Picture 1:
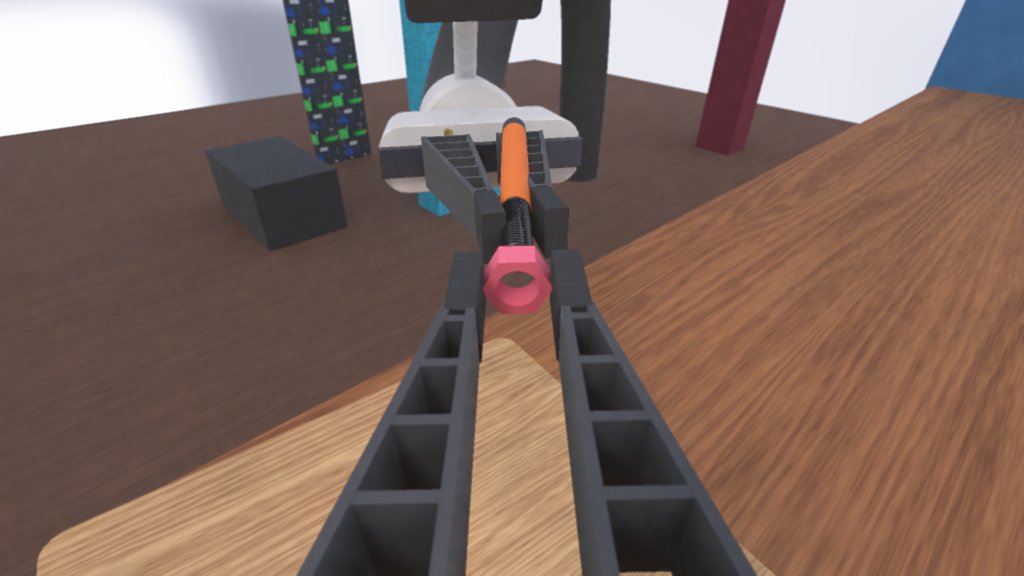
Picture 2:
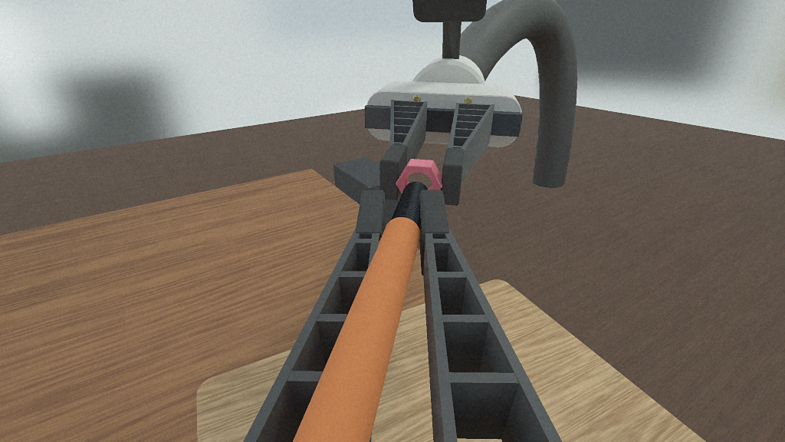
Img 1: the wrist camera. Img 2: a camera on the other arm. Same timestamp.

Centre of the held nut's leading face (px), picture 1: (517, 271)
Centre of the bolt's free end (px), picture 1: (516, 258)
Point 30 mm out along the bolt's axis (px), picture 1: (518, 324)
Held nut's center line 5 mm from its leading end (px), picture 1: (517, 281)
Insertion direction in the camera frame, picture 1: [-0.01, -0.58, 0.82]
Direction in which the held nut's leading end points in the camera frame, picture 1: [-0.01, -0.58, 0.82]
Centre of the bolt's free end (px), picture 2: (416, 192)
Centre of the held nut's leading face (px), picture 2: (418, 185)
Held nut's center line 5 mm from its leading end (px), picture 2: (420, 181)
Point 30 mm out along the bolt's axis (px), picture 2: (424, 167)
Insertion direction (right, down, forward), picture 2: [-0.18, 0.46, -0.87]
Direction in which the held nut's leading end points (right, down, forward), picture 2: [-0.18, 0.46, -0.87]
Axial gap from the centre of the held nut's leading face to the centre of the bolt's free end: 0.007 m
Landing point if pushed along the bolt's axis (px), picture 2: (416, 192)
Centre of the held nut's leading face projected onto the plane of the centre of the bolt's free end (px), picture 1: (516, 257)
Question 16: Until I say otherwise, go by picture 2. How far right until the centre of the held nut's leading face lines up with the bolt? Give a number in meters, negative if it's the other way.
0.000
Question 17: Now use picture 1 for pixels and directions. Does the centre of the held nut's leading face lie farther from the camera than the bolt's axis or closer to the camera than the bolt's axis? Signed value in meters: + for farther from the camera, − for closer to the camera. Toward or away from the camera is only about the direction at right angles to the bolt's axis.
0.000
